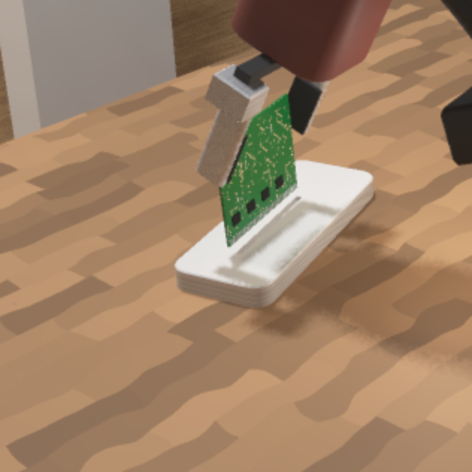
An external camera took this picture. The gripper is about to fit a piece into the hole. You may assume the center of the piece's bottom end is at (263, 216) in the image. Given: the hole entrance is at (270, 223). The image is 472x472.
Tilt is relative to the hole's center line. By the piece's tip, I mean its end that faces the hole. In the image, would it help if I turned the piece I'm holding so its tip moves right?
No
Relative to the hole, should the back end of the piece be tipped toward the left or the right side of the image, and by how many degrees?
Toward the right side, 3.3 degrees
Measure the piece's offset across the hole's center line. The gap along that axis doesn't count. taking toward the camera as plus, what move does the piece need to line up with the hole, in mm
-5 mm
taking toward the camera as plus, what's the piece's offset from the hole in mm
+5 mm
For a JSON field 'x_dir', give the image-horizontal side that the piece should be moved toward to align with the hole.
right
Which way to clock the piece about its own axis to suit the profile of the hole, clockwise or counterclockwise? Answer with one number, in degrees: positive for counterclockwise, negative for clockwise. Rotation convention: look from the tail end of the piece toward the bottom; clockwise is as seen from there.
4.1
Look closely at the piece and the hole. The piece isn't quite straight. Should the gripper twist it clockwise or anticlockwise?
anticlockwise
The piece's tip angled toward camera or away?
away
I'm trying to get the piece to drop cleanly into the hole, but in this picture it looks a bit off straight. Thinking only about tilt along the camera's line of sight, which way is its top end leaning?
Toward the camera
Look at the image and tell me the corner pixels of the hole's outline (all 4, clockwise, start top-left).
(235, 252), (296, 196), (302, 197), (241, 254)
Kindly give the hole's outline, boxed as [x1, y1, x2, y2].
[235, 196, 302, 254]
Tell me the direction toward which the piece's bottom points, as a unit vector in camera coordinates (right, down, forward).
[0.08, 0.89, 0.46]
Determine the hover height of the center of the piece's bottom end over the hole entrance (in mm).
7
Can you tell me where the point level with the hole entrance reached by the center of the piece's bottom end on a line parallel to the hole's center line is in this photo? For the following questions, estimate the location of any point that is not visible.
(264, 228)
